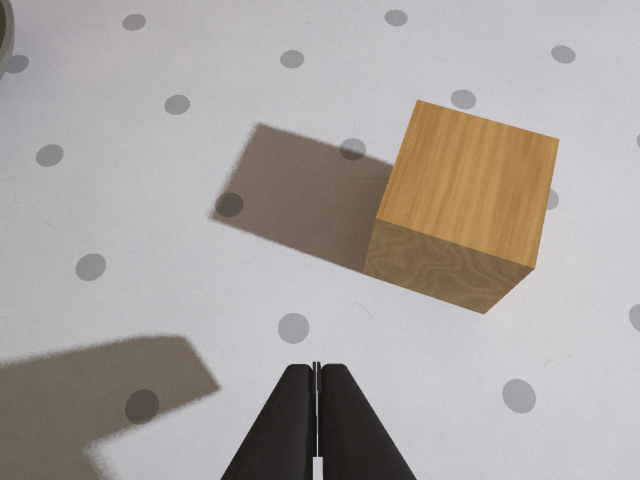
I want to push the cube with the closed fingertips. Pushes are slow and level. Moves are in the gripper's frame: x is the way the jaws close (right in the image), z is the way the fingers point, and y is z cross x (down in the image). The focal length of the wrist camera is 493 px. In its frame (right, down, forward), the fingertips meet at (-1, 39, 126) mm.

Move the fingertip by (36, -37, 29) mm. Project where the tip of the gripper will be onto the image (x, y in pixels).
(437, 226)

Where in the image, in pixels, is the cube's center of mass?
(452, 212)

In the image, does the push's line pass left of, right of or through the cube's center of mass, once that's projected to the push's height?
Through it

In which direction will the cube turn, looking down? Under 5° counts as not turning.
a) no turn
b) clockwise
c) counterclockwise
a
